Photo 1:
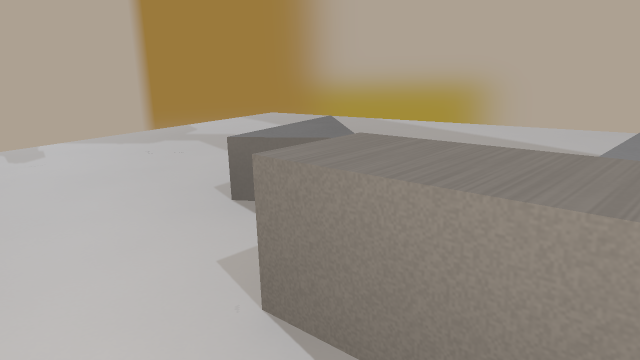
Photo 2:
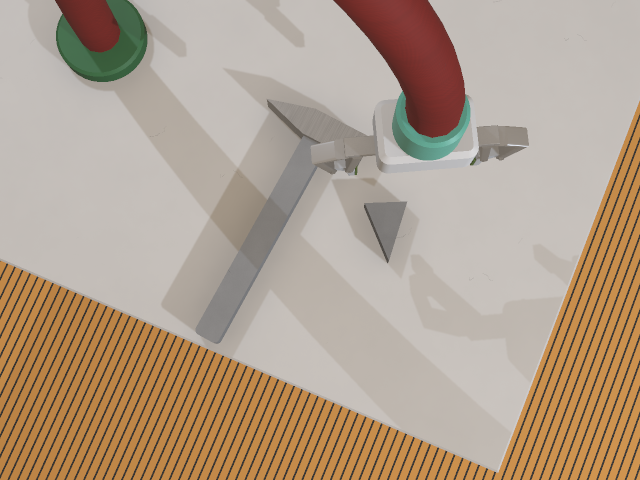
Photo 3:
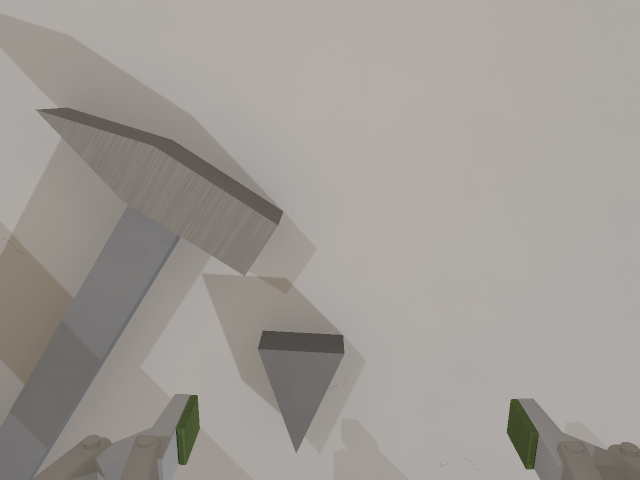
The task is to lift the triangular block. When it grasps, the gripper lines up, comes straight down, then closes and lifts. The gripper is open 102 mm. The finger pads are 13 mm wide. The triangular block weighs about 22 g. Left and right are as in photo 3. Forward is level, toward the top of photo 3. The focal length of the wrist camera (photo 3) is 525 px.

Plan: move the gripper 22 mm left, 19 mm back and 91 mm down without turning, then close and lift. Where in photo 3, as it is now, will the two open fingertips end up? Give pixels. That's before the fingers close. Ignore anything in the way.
[199, 338] and [401, 340]

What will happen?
It's held firmly, and lifts cleanly.
